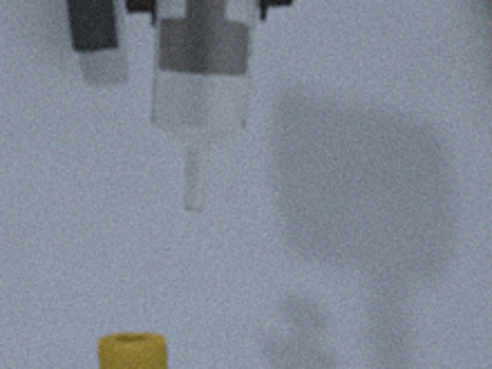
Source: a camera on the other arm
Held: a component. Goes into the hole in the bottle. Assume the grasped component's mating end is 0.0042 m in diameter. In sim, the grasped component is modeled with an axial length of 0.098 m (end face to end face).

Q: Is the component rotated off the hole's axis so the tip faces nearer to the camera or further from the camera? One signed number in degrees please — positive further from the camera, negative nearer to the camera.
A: 3
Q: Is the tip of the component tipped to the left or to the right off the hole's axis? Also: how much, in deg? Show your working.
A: Tip at (194, 209)
20 mm back along its center line: (202, 64)
If it were straight, that would be at (191, 65)
The difference has a component of 10.8 px to the right
At about 6.73 px/mm, that's 10.8 / 6.73 = 1.6 mm
Its back end leans asin(1.6 / 20) = 5° that way, so its tip points to the left
So: left, 5 degrees
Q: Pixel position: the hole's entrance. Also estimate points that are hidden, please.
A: (131, 338)
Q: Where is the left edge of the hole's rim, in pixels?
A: (115, 338)
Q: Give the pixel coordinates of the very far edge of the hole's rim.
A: (132, 335)
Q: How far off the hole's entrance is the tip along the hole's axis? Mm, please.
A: 20.3 mm
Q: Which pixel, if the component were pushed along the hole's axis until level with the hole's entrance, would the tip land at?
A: (196, 336)
